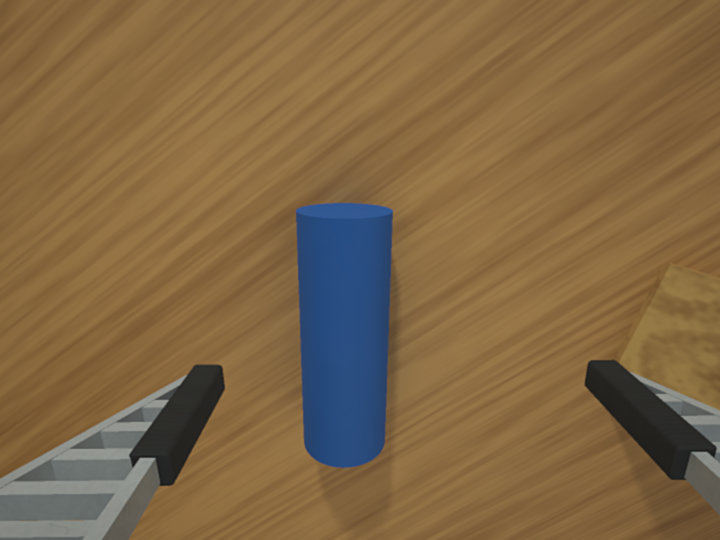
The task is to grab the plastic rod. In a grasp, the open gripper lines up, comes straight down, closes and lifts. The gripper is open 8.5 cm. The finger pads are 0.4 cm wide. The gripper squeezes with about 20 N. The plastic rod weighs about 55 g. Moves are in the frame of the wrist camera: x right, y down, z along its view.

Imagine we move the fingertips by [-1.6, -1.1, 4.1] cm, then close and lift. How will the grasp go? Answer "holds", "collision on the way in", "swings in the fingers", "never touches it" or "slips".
holds

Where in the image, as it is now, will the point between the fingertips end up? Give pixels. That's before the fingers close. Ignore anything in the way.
[343, 310]

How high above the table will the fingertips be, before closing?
1.7 cm

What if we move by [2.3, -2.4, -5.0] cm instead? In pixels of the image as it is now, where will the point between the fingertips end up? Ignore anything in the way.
[648, 278]

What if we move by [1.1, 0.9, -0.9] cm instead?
[459, 429]

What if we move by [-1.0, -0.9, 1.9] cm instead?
[362, 324]
